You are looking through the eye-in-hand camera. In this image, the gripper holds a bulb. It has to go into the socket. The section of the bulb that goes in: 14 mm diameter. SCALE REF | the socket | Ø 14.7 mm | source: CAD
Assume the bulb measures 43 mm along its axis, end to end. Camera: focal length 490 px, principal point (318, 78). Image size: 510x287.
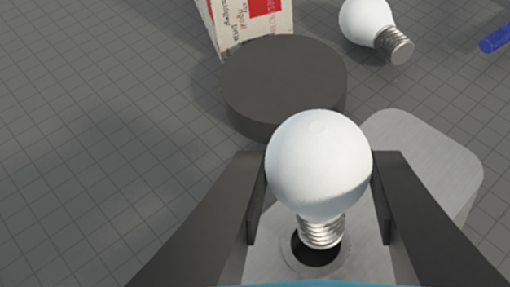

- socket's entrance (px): (315, 242)
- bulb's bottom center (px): (321, 227)
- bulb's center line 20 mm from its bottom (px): (319, 186)
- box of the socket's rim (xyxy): [290, 219, 341, 267]
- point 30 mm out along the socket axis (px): (315, 184)
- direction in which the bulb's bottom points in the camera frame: [0.02, 0.73, 0.68]
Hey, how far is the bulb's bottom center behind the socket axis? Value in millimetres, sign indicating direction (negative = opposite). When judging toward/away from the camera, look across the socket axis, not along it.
+2.2
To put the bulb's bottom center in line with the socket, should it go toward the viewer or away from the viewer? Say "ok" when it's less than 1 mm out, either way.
toward
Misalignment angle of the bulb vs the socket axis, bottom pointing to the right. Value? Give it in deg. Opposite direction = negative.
+1
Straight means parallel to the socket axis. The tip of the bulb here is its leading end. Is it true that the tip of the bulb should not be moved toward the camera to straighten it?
Yes
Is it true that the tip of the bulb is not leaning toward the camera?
No
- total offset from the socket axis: 2.6 mm
